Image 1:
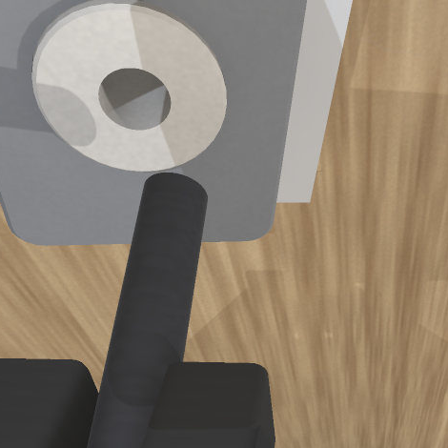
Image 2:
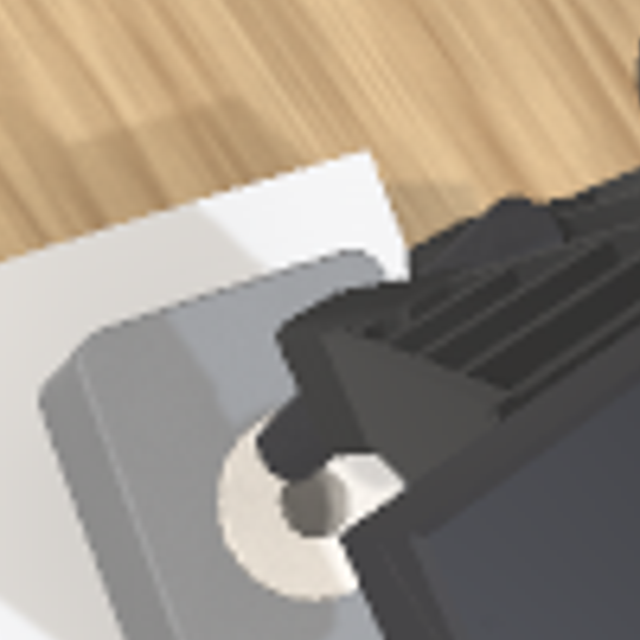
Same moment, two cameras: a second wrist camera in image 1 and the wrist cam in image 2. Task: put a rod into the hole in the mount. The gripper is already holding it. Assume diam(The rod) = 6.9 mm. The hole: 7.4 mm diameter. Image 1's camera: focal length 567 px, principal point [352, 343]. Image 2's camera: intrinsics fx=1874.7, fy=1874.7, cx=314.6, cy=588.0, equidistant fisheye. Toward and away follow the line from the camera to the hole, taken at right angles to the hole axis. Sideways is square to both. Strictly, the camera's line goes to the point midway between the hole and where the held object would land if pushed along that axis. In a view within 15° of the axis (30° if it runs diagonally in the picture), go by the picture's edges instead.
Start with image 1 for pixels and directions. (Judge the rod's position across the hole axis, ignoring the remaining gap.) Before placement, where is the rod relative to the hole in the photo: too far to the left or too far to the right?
It's too far to the right.
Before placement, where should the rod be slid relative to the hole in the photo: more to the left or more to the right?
It should be slid more to the left.
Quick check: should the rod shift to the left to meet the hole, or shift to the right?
It should shift to the left.
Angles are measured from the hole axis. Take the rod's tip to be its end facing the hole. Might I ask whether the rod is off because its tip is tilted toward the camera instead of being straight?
Yes
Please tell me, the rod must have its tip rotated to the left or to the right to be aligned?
To the left.
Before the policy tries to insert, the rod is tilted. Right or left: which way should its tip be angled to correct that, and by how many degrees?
Left, 13 degrees
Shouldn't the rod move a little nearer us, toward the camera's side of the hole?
Yes
